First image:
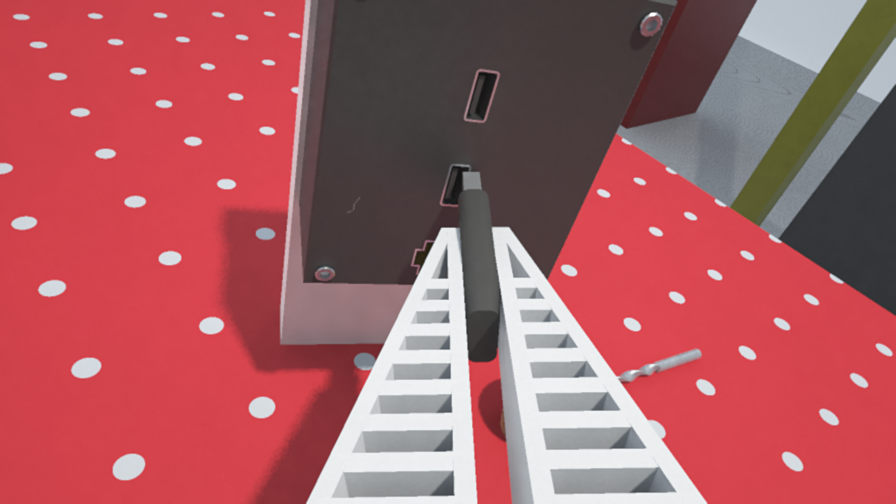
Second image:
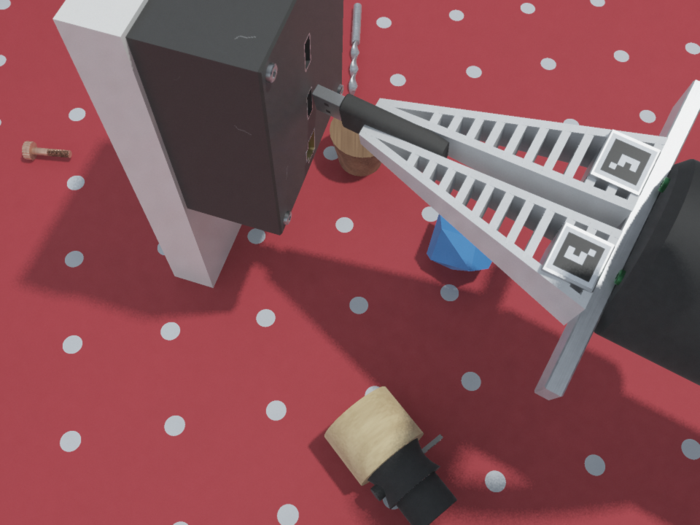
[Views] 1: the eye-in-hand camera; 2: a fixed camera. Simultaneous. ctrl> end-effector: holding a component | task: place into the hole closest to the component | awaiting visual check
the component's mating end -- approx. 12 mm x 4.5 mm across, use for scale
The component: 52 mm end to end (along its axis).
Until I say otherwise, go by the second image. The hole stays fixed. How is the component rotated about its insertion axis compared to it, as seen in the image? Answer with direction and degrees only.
counterclockwise 13.6 degrees
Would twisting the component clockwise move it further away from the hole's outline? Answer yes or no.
No
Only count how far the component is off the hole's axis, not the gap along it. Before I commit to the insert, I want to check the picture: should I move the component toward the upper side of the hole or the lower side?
Move it toward the lower side in the picture.
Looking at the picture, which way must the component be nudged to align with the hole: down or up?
Down
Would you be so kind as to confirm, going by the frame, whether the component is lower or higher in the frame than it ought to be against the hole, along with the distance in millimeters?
Higher, 3 mm
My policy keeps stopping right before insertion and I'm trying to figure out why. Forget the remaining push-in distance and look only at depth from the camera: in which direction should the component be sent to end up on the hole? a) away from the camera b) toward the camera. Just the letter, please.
b
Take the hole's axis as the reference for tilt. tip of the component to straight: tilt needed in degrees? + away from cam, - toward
-7.2°
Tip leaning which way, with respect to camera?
Away from the camera.
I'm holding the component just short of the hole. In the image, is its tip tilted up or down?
Up
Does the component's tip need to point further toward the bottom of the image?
Yes
